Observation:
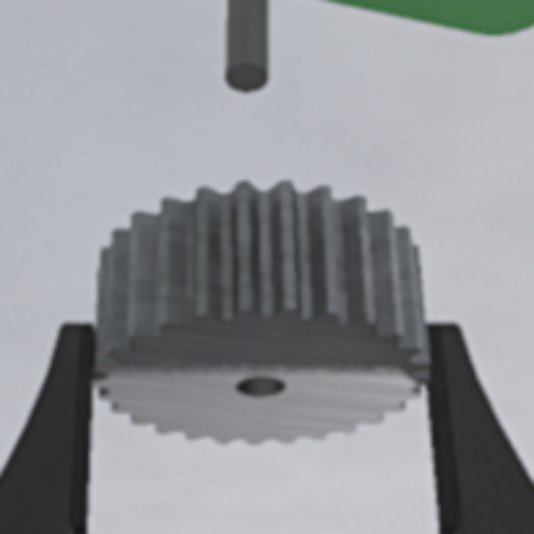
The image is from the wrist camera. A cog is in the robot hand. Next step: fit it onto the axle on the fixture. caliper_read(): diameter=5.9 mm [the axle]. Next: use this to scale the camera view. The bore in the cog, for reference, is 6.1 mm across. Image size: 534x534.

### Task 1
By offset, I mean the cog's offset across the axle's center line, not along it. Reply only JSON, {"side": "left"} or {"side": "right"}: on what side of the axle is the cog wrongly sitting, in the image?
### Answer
{"side": "right"}
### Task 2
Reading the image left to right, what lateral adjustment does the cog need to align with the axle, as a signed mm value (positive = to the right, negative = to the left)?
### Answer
-1.7 mm
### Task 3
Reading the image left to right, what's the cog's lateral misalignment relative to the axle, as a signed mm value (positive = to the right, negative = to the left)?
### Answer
+1.7 mm
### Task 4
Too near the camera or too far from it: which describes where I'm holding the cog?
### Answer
Too far from it.
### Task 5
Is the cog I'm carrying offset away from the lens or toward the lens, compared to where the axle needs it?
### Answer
It's offset away from the lens.
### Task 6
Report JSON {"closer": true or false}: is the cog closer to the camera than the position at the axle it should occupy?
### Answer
{"closer": false}
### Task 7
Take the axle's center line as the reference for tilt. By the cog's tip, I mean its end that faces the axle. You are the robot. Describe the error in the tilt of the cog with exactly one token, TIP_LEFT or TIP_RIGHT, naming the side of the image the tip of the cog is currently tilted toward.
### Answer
TIP_LEFT
